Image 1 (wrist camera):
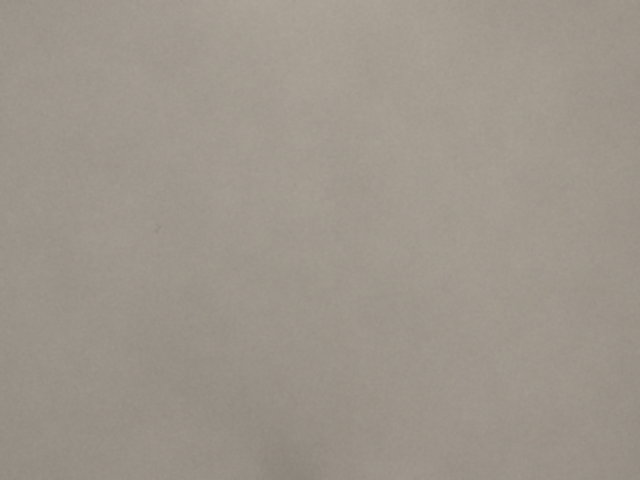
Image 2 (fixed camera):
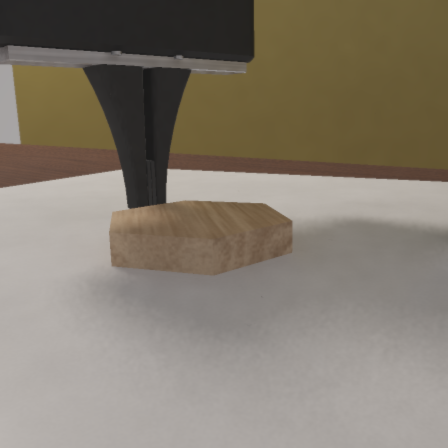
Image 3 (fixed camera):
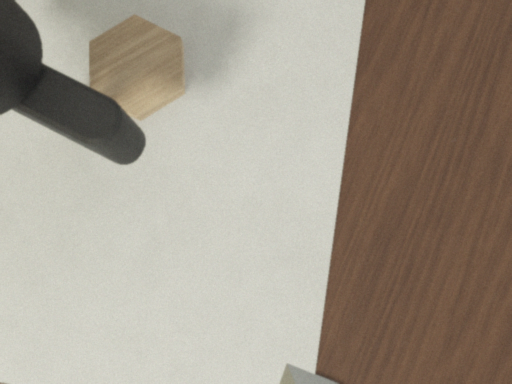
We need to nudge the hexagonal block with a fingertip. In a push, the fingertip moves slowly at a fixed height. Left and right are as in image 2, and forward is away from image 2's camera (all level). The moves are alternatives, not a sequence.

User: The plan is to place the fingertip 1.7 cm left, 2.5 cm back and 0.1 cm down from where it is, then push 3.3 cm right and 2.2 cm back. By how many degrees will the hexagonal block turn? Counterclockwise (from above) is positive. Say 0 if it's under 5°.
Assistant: 0

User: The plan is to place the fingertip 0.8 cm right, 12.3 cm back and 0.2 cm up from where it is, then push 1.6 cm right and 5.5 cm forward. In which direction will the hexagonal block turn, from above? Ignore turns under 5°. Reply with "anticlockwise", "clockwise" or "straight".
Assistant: straight

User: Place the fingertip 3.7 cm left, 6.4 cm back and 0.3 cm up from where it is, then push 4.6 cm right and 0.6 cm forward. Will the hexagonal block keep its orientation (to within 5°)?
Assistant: Yes
